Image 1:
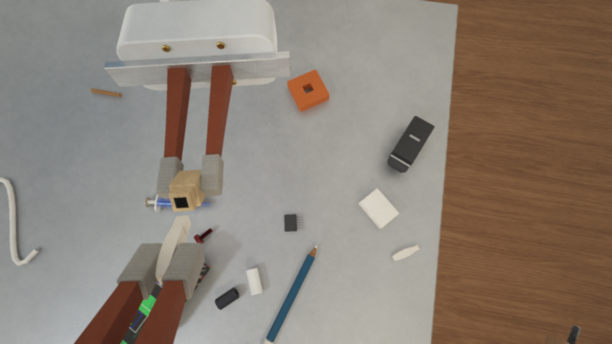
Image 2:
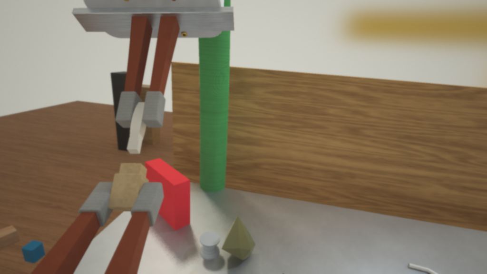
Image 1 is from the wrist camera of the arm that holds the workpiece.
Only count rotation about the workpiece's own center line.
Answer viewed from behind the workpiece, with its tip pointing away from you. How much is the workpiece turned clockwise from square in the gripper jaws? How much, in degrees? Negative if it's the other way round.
-4
